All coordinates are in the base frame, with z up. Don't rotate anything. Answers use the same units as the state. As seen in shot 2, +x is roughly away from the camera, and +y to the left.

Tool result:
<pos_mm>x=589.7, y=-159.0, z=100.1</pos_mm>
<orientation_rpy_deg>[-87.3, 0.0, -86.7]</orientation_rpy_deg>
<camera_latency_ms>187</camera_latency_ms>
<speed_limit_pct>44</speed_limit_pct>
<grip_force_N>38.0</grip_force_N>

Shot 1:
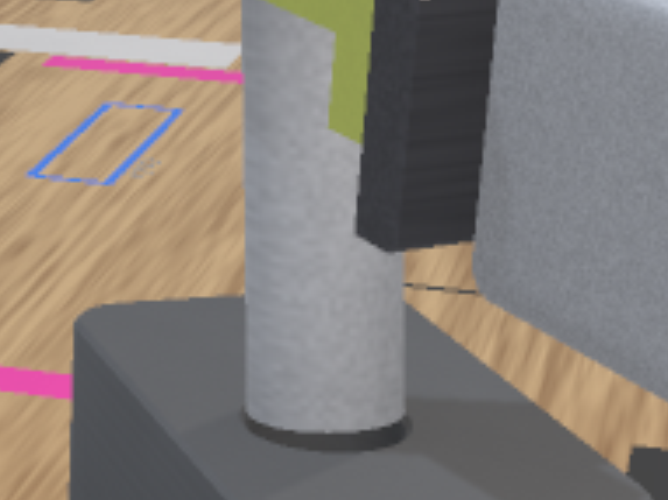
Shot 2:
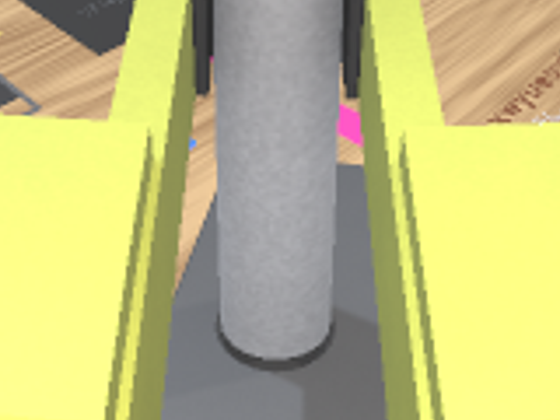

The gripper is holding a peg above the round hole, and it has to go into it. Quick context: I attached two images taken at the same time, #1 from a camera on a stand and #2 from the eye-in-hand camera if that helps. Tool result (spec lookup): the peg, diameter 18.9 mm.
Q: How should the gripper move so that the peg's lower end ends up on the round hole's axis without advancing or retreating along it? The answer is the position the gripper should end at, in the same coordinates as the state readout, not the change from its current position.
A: x=589.6, y=-159.0, z=100.1
